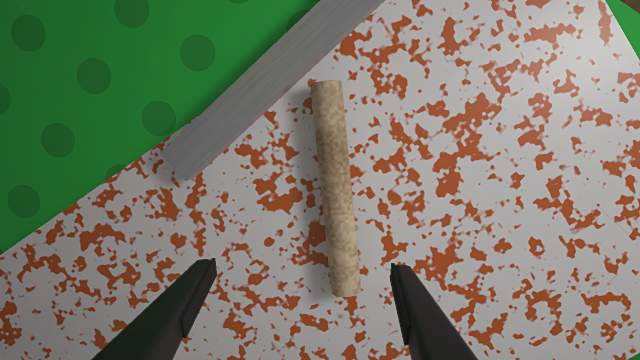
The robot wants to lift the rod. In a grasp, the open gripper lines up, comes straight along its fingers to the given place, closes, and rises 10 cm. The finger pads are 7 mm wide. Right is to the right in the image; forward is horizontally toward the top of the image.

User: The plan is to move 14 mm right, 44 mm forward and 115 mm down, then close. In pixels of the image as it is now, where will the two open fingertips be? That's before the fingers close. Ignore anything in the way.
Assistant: (290, 139) and (386, 141)

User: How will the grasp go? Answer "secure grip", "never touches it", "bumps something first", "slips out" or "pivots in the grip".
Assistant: secure grip

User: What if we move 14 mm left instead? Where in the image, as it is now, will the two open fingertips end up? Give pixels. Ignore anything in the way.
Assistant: (179, 267) and (351, 271)
